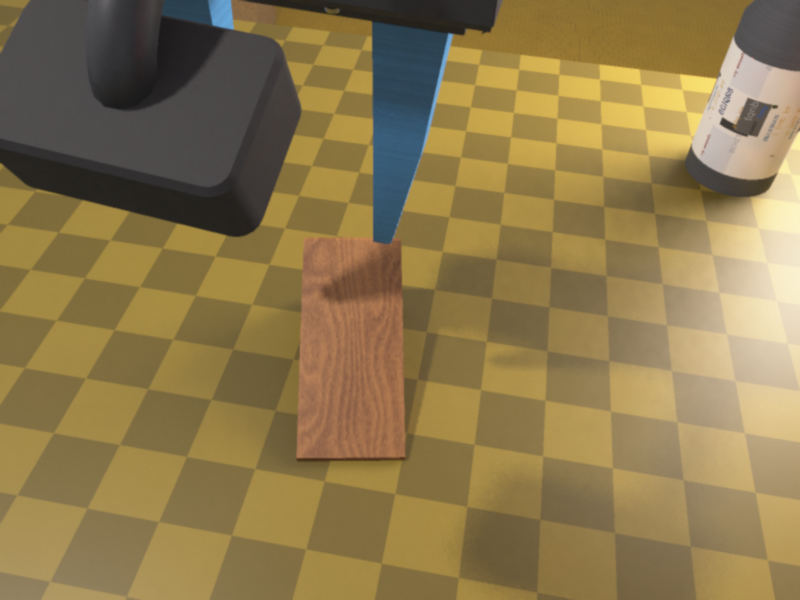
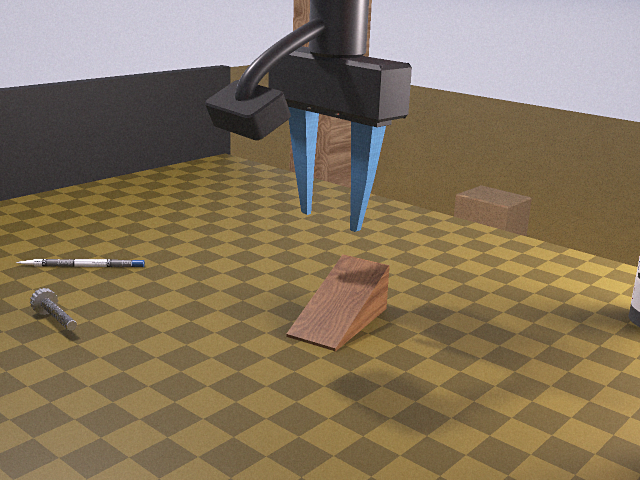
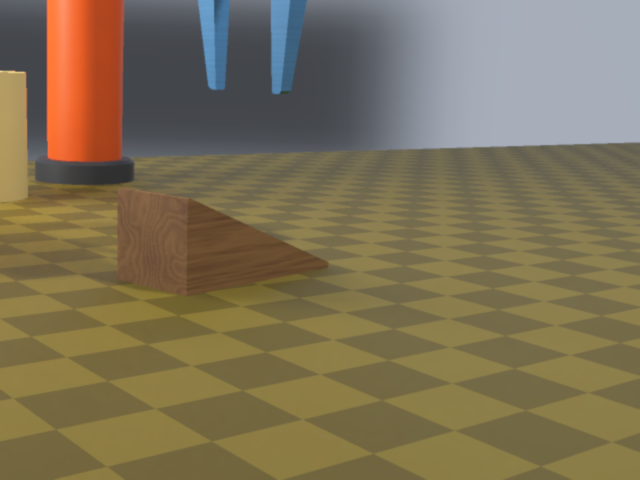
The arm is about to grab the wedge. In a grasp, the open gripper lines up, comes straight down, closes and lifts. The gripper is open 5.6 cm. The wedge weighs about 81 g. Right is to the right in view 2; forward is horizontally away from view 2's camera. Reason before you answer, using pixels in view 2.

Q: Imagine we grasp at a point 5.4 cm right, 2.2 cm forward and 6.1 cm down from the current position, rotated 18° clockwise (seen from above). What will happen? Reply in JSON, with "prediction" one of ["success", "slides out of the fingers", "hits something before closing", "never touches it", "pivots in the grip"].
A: Open fingertips: (368, 265) and (397, 286)
Their height above the table: 3.4 cm
Way in: clear.
The fingers overlap it by 1.2 cm from their tips.
They meet a corner or a slope.
That's too steep for friction to hold.
Answer: {"prediction": "slides out of the fingers"}
